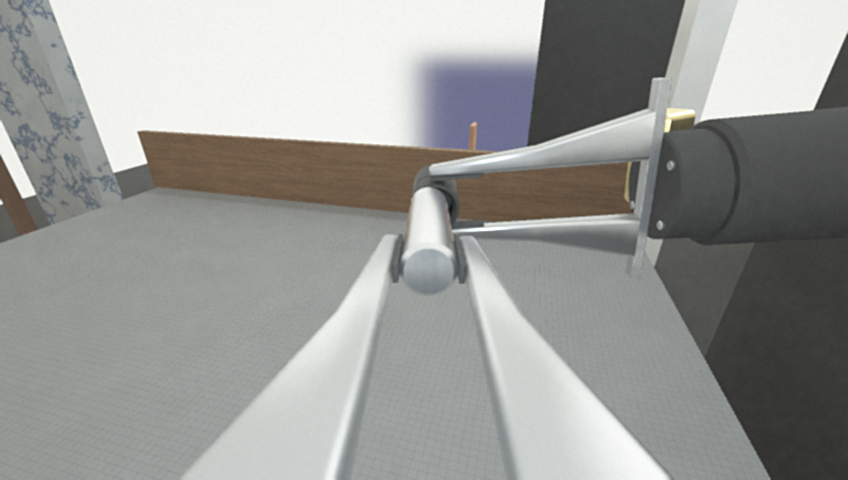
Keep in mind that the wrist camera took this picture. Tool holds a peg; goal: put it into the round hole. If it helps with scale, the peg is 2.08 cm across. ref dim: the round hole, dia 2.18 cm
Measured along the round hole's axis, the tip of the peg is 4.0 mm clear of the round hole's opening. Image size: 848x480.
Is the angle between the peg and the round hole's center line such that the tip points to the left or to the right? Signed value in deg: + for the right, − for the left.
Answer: -0.9

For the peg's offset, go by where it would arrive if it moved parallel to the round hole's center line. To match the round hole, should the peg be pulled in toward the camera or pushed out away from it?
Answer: Pushed out

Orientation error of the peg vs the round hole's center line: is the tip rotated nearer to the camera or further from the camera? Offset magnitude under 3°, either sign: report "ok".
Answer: Further

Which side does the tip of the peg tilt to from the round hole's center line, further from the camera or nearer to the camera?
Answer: Further

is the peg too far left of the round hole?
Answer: yes

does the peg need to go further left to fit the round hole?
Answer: no
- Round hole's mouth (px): (434, 208)
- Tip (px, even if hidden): (428, 204)
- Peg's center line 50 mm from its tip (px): (428, 232)
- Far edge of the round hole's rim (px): (434, 225)
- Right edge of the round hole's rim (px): (453, 209)
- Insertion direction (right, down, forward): [0.03, -0.41, 0.91]
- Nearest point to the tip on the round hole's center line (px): (434, 211)
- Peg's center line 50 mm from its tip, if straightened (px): (426, 240)
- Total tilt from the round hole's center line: 4.4°
